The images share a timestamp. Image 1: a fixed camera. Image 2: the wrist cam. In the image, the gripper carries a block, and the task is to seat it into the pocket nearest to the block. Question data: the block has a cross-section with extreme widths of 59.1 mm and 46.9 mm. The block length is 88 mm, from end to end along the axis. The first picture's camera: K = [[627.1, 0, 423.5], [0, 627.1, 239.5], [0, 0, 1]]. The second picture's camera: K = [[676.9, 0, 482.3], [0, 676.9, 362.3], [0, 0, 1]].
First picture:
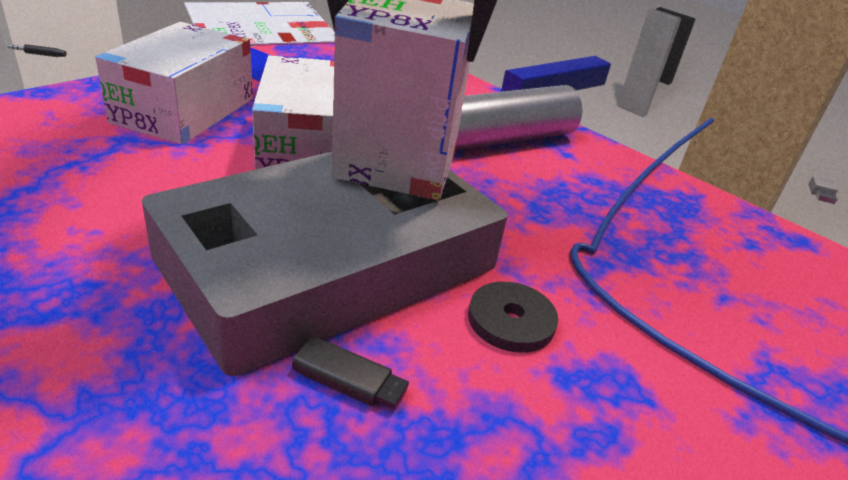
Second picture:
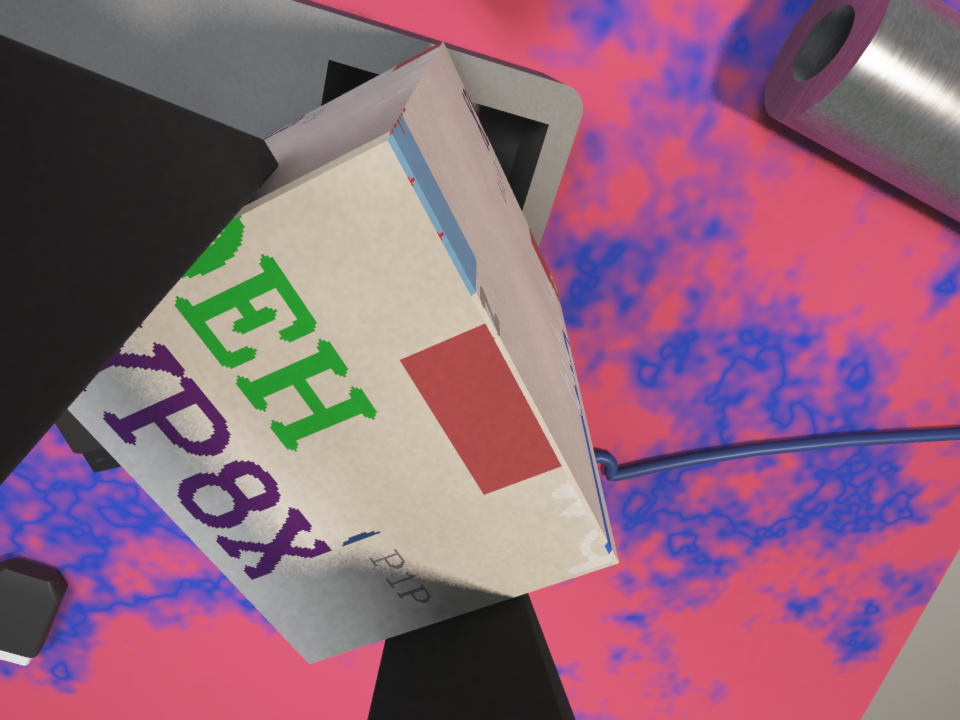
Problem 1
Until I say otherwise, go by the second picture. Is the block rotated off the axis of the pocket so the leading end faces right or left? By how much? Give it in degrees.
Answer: right, 4°
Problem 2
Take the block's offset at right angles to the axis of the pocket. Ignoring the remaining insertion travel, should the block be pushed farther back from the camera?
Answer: Yes.
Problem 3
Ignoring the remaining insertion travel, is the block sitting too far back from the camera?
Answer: No.
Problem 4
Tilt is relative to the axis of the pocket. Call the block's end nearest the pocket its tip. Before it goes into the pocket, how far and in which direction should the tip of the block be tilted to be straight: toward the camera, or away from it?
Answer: 3° away from the camera
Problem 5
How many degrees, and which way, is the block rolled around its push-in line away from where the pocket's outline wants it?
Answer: 42° counterclockwise.
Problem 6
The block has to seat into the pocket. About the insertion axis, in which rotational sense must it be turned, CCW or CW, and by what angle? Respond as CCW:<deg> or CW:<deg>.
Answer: CW:42
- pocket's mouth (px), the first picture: (398, 175)
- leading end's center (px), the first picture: (395, 165)
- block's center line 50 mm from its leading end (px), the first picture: (403, 84)
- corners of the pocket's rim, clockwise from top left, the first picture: (332, 160), (402, 143), (467, 191), (394, 214)
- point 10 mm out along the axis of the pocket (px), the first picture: (400, 160)
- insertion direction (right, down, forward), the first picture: [-0.12, 0.80, 0.59]
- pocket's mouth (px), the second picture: (410, 227)
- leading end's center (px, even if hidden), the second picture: (411, 218)
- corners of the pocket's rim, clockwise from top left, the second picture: (328, 59), (549, 124), (475, 361), (285, 319)
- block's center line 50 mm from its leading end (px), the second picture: (382, 315)
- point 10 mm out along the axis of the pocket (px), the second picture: (409, 239)
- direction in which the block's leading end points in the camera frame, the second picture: [0.00, -0.50, 0.86]
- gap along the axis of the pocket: 5 mm
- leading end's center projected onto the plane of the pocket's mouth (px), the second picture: (411, 213)
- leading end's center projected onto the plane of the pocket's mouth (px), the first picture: (394, 173)
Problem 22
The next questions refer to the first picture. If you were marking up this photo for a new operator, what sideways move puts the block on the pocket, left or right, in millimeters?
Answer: Right, 2 mm
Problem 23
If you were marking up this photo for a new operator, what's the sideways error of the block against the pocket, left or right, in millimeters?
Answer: Left, 2 mm
